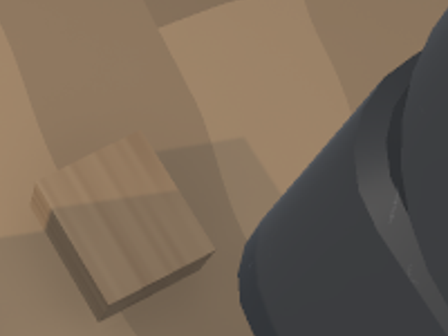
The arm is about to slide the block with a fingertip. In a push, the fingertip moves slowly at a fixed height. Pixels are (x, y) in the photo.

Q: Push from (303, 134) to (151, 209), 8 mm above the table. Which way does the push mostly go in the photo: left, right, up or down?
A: left

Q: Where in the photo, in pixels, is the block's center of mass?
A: (119, 226)

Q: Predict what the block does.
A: It slides along with almost no turn.
